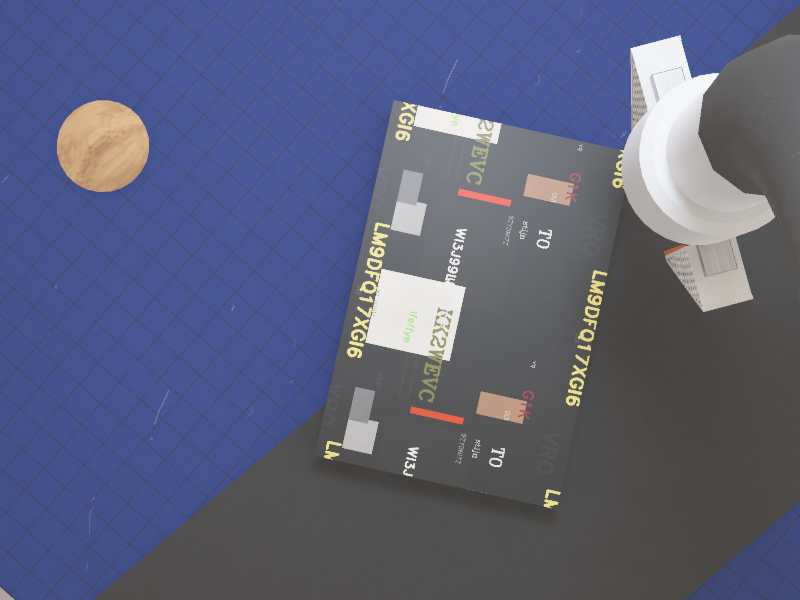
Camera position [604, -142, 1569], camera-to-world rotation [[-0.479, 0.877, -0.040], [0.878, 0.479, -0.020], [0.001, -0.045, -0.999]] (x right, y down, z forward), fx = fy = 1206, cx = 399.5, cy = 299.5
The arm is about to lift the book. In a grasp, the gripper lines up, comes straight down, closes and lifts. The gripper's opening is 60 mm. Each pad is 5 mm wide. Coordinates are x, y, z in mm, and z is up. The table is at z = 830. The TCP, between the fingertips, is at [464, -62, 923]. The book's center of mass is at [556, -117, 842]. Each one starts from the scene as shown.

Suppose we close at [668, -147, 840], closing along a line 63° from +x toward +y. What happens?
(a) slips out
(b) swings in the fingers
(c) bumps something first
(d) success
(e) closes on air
a

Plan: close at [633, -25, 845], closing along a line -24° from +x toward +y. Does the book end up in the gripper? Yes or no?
No

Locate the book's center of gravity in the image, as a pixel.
[473, 304]
